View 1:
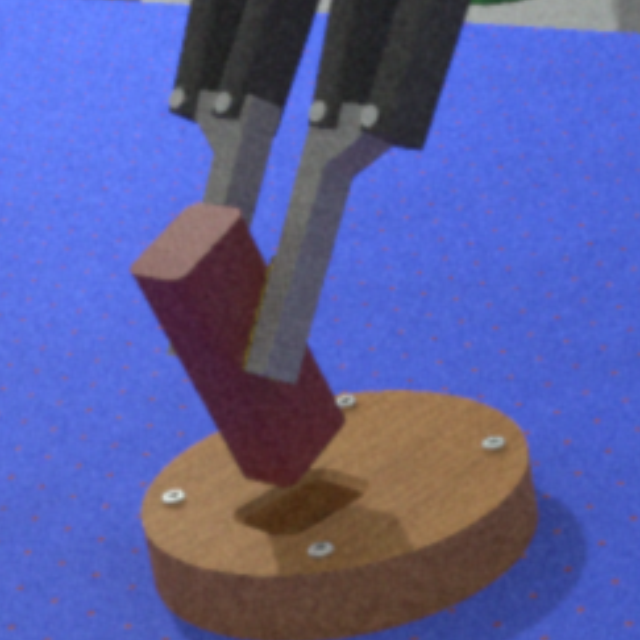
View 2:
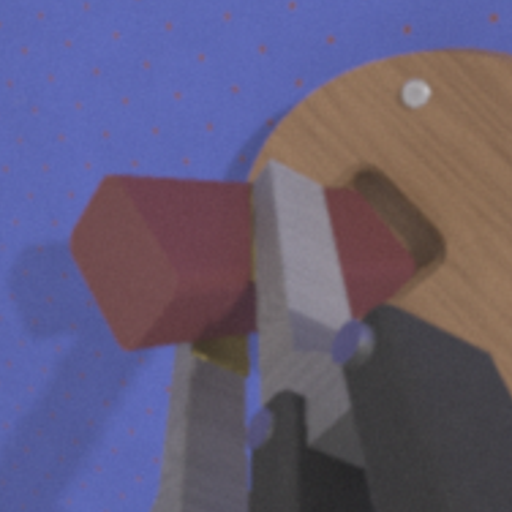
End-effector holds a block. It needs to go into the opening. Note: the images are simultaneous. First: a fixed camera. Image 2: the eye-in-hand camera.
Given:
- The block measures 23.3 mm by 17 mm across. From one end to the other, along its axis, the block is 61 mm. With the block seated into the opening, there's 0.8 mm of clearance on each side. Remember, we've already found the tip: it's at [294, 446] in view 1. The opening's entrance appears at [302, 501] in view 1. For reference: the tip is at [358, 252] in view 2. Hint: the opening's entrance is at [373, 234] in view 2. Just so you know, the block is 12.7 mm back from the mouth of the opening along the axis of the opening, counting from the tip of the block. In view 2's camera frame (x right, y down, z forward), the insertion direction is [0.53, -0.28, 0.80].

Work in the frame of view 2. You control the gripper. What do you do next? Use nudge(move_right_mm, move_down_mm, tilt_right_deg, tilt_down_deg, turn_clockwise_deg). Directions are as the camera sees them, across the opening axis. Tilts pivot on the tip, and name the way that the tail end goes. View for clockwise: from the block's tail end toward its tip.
nudge(-1.3, -0.2, 16, 11, 5)
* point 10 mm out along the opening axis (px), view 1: [294, 460]
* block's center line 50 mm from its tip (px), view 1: [205, 278]
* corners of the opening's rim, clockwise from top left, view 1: [233, 515], [314, 469], [369, 486], [289, 534]
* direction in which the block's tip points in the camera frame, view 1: [0.35, 0.81, 0.46]
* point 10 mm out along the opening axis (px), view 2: [357, 246]
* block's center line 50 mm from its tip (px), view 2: [172, 259]
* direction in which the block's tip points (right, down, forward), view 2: [0.73, -0.03, 0.68]
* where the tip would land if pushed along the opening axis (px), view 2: [379, 236]
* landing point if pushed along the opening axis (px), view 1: [303, 498]
